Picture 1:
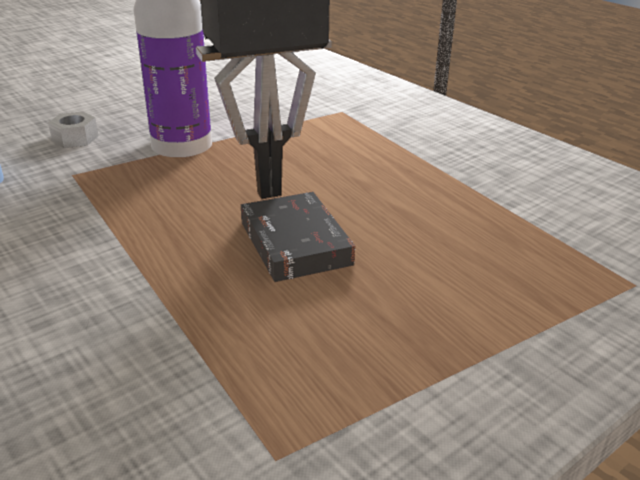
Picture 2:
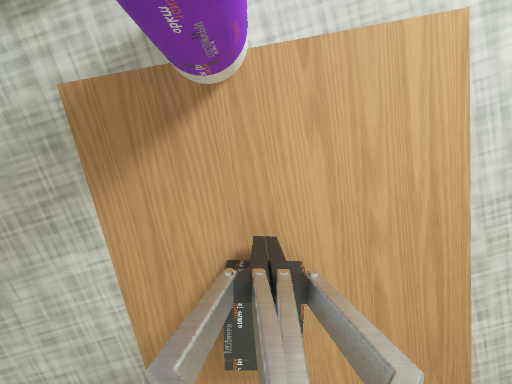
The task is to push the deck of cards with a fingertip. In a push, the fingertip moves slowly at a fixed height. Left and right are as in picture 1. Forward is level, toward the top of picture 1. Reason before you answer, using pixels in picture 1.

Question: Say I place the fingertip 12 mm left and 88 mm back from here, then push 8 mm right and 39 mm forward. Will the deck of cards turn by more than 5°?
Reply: Center of mass: (295, 233)
Path: (245, 253) to (260, 225)
Looking along the push, its line passes 28 mm left of the center of mass.
Pushing on the left turns it clockwise.
Answer: Yes
